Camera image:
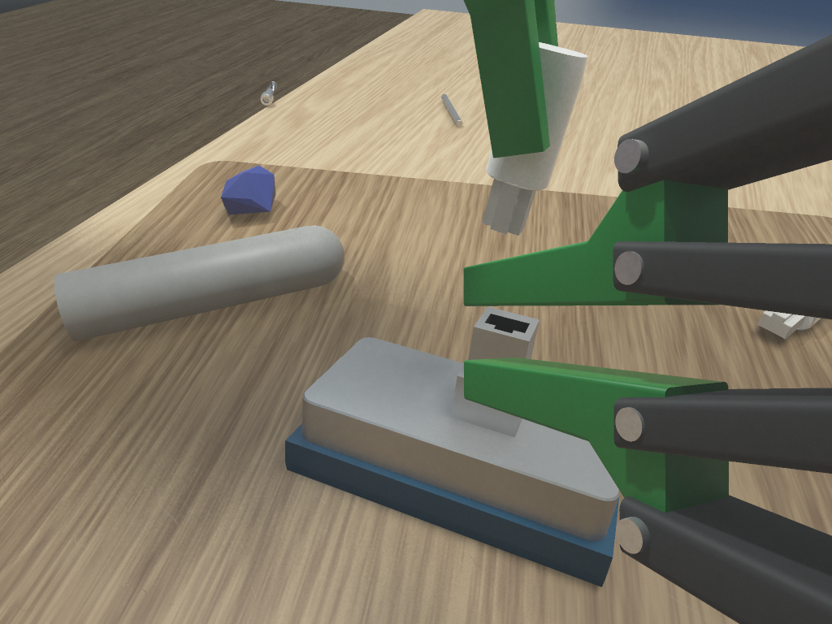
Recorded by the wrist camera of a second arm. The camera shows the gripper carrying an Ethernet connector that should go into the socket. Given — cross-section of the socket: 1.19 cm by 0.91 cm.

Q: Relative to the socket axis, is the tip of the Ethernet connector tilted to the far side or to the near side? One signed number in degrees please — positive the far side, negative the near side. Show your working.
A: If it were straight, the Ethernet connector would be seen about 73° from end-on
It's seen about 69° from end-on
Its tail end leans 73 - 69 = 4° to the near side, so its tip points to the far side
Final answer: +4

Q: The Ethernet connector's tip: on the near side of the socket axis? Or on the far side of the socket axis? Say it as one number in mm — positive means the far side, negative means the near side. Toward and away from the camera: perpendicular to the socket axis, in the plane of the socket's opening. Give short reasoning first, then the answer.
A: Tip at [502, 226], socket at [507, 323]
Gap along the axis ≈ 23.7 mm
Pushed straight in, it lands at [490, 298]
Its miss has a component of 21.7 px to the far side
Scale that way ≈ 1.37 px/mm
Offset = 21.7 / 1.37 = 15.8 mm
Final answer: +15.8

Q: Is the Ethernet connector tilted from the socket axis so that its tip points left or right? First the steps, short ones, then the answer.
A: Tip at [502, 226]
50 mm back along its center line: [554, 49]
If it were straight, that would be at [534, 44]
The difference has a component of 20.8 px right
At about 3.89 px/mm, that's 20.8 / 3.89 = 5.3 mm
Its tail end leans asin(5.3 / 50) = 6° that way, so its tip points left
Final answer: Left

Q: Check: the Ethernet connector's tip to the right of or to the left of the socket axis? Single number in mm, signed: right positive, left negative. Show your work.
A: Tip at [502, 226], socket at [507, 323]
Gap along the axis ≈ 23.7 mm
Pushed straight in, it lands at [490, 298]
Its miss has a component of 21.1 px left
Scale that way ≈ 3.32 px/mm
Offset = 21.1 / 3.32 = 6.4 mm
Final answer: -6.4

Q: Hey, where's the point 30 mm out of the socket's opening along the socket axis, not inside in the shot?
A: [526, 224]

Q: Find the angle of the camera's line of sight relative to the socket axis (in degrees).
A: 64°

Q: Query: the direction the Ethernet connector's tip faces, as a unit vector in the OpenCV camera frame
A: [-0.19, 0.84, 0.51]

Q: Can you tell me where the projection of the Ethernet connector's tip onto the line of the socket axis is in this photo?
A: [522, 246]

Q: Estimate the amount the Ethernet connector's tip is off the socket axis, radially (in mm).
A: 17.1 mm
